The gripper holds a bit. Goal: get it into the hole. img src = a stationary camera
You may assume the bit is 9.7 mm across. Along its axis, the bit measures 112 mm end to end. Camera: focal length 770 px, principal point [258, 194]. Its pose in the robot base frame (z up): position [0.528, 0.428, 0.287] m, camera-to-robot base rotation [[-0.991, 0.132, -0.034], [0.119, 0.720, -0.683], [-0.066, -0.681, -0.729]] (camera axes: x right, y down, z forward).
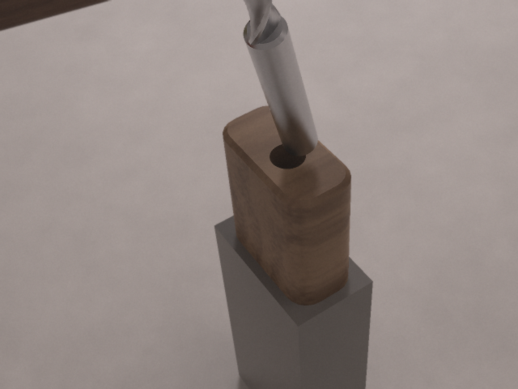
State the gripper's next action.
Swing the bit's rear end 8 degrees to the right and 18 degrees further from the camera, pivoting on its leading end. Move the bit 3.6 mm to the left and 2.1 mm nearer to the camera. Then slide it straight in.

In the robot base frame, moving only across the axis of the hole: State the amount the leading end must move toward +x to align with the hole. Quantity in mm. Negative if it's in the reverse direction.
+3.8

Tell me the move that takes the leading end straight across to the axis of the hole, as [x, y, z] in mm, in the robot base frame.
[3.8, 1.6, 0.0]

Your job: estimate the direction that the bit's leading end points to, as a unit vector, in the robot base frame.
[-0.17, -0.29, -0.94]

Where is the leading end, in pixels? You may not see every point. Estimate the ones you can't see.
[300, 141]

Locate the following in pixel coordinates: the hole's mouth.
[287, 156]

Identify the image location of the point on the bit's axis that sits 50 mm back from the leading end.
[265, 30]

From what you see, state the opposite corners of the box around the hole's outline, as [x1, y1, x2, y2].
[269, 143, 306, 169]

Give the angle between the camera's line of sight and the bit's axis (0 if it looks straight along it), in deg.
30 degrees

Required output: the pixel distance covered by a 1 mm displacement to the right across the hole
3.7

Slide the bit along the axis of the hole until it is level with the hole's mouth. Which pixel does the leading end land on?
[300, 150]
